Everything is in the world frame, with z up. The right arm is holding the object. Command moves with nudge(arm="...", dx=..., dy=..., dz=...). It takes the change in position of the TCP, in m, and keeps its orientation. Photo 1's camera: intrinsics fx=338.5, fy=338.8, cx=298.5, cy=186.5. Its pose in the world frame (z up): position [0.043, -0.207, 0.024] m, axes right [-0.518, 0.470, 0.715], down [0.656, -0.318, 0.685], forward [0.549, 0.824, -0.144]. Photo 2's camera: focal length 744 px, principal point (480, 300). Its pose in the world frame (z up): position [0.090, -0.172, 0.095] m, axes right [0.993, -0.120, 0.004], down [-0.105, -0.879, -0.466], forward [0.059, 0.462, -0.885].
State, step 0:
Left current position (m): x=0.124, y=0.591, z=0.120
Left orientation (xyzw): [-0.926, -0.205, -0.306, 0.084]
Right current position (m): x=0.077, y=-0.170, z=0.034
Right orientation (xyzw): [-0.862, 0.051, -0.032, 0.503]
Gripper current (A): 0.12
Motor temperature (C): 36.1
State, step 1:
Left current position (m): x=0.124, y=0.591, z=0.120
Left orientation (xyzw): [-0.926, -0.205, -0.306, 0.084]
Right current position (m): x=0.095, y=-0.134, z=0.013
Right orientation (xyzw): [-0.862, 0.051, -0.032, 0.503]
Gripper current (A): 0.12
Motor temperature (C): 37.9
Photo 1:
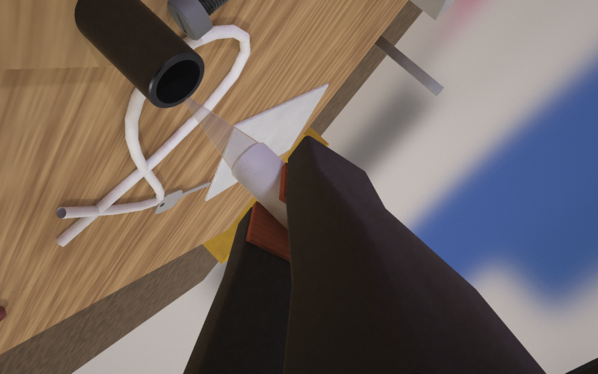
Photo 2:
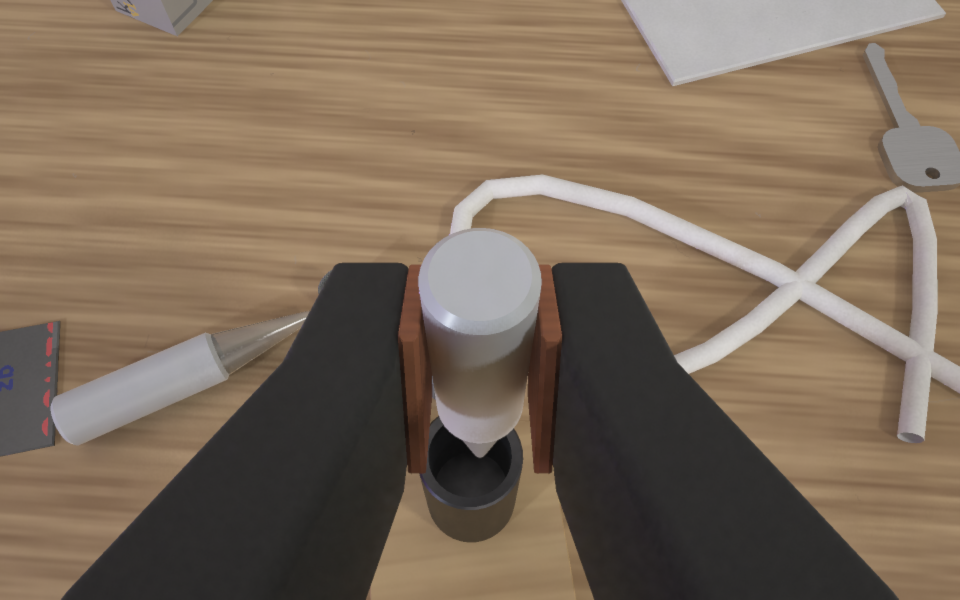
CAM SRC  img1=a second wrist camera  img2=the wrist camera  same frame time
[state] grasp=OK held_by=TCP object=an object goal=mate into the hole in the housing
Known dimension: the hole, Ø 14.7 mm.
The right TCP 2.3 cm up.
nudge(arm="right", dx=0.000, dy=0.000, dz=0.023)
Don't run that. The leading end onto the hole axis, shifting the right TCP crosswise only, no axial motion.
nudge(arm="right", dx=-0.002, dy=0.001, dz=0.000)
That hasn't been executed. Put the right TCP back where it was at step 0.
nudge(arm="right", dx=-0.018, dy=-0.036, dz=0.021)
